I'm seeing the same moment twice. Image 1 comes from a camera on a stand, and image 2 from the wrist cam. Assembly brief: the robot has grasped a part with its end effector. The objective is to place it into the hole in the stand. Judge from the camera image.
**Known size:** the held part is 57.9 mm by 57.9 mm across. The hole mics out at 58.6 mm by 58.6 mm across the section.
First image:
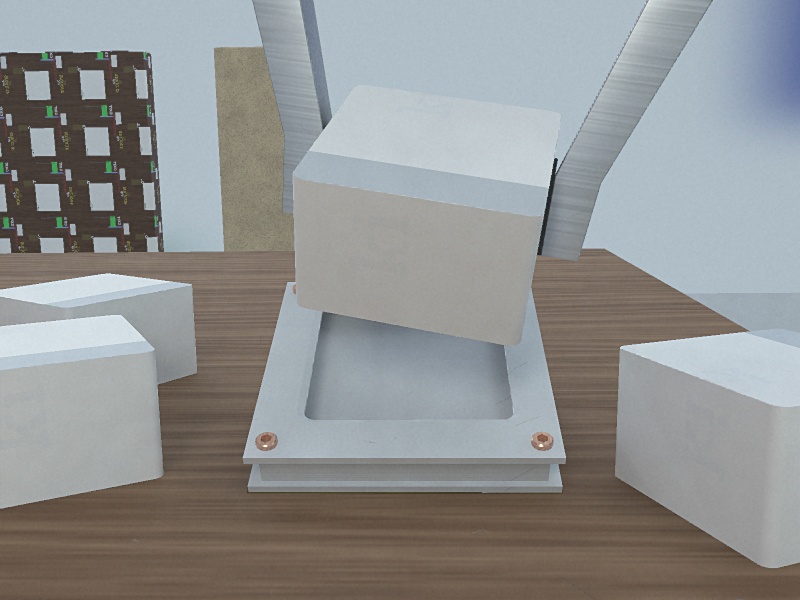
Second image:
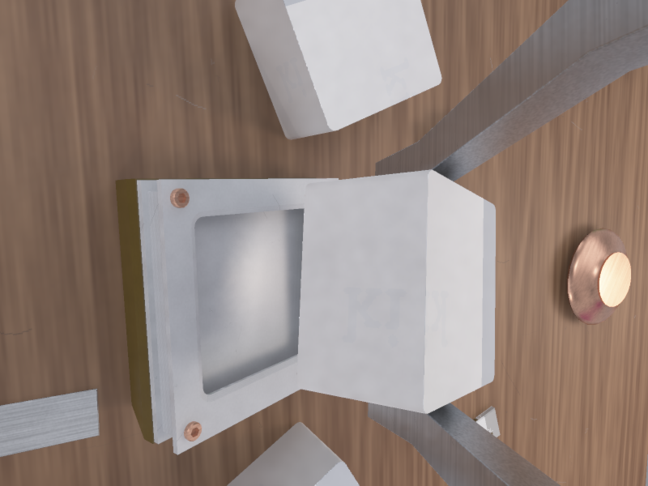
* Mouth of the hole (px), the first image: (409, 352)
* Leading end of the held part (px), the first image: (427, 264)
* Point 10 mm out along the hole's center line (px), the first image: (409, 325)
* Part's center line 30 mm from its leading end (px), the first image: (435, 166)
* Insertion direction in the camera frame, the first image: [0.02, 0.83, 0.55]
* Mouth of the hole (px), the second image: (266, 292)
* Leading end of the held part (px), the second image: (354, 286)
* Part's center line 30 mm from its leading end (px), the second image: (443, 289)
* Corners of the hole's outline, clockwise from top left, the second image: (196, 217), (315, 207), (318, 347), (205, 398)
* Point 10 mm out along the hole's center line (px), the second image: (287, 296)
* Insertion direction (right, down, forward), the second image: [-0.79, -0.06, 0.61]
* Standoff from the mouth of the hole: 34.9 mm
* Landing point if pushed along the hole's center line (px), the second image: (276, 275)
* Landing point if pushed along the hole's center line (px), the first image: (427, 363)

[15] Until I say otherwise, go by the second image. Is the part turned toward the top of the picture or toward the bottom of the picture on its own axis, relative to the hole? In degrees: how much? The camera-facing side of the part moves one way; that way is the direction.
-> Up, 12 degrees

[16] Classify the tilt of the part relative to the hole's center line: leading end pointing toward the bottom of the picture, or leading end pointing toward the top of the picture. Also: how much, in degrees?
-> Down, 5 degrees

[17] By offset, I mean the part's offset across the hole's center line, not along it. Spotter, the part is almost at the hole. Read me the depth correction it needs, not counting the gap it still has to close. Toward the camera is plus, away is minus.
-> +3.9 mm

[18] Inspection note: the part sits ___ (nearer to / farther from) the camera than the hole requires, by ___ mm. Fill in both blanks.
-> Farther from, 3.9 mm

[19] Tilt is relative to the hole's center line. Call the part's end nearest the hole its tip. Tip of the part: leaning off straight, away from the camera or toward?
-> Toward

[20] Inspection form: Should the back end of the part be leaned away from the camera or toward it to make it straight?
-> The back end should be leaned 2° toward the camera.

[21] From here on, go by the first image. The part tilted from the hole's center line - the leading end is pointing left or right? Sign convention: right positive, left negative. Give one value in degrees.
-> -4
